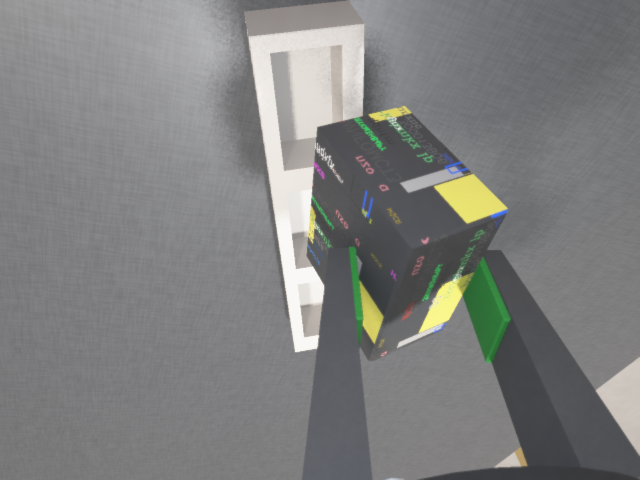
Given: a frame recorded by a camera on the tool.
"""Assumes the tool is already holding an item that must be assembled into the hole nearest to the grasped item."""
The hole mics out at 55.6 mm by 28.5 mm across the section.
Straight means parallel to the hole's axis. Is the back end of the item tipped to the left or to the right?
right
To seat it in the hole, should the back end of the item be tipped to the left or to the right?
left
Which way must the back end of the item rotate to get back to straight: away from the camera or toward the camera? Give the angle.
Toward the camera, 12°
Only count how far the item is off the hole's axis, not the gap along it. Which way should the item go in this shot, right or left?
It should go left.
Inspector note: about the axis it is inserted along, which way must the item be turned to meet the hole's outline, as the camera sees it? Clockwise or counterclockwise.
counterclockwise
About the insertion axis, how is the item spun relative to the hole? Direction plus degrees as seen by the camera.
CW 5°
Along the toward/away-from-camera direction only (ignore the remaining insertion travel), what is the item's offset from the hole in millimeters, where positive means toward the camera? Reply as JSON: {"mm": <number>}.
{"mm": 7.4}
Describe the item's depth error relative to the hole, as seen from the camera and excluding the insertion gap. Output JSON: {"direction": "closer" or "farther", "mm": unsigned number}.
{"direction": "closer", "mm": 7.4}
